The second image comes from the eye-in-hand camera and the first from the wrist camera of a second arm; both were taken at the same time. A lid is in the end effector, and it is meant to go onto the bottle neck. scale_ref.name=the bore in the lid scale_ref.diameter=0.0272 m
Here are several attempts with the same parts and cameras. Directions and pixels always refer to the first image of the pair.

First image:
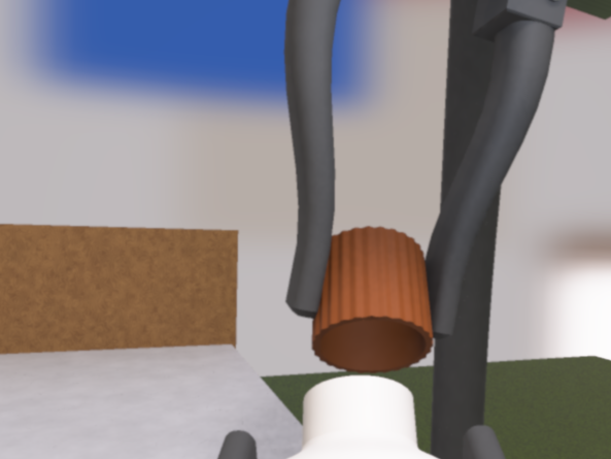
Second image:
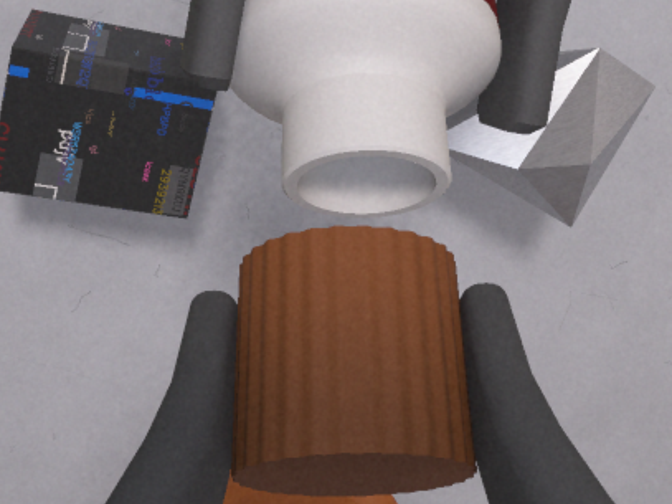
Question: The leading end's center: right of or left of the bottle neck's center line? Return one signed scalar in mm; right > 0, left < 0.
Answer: +3.9
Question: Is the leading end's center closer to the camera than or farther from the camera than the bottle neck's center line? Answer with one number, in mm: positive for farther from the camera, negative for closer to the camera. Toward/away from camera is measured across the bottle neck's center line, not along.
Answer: -1.0
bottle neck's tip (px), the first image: x=358, y=399
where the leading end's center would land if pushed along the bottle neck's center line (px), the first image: x=374, y=397
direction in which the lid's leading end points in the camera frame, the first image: [0.00, 0.80, -0.60]

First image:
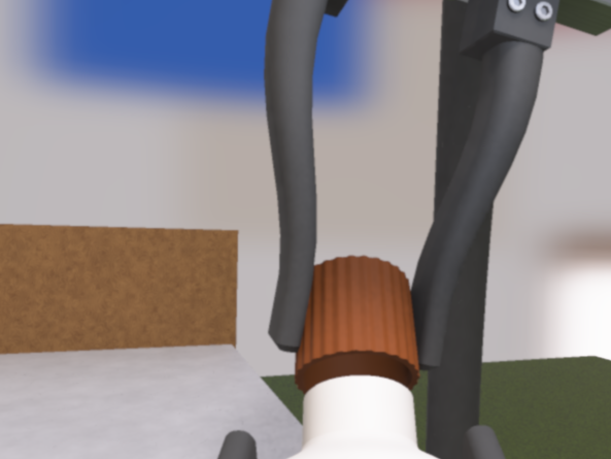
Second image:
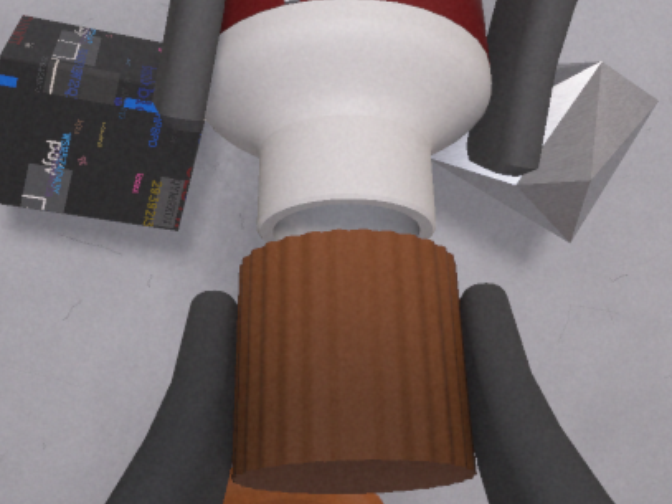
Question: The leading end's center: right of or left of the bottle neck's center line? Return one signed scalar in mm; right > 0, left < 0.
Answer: -0.2
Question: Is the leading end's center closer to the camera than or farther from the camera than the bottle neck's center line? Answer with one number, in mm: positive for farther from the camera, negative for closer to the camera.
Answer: +0.3
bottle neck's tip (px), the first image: x=358, y=399
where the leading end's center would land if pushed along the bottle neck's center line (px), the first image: x=357, y=400
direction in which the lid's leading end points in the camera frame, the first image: [0.02, 0.79, -0.62]
